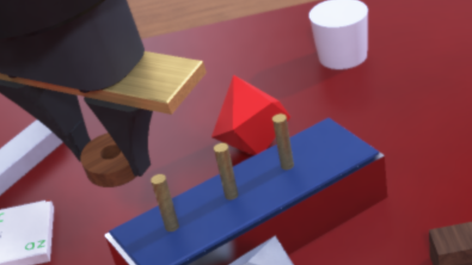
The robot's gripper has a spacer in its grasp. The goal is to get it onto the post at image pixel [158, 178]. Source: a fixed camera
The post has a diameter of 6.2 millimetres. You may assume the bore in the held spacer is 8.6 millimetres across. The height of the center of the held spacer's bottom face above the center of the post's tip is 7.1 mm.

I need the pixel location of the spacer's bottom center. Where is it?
[115, 166]
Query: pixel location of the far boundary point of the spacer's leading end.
[110, 147]
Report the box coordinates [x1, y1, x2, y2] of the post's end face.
[150, 174, 165, 183]
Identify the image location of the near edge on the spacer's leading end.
[121, 185]
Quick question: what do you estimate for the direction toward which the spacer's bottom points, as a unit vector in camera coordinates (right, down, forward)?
[0.10, 0.69, 0.72]
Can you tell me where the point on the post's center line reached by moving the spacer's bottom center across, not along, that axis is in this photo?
[154, 165]
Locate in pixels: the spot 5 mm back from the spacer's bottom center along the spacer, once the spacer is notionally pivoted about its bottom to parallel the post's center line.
[112, 156]
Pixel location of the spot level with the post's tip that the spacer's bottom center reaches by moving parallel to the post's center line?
[120, 179]
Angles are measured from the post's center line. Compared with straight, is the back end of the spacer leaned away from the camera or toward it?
Toward the camera
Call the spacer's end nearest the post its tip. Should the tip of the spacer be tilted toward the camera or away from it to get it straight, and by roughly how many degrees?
Toward the camera, 7°
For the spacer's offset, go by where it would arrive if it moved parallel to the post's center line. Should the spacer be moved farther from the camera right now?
No
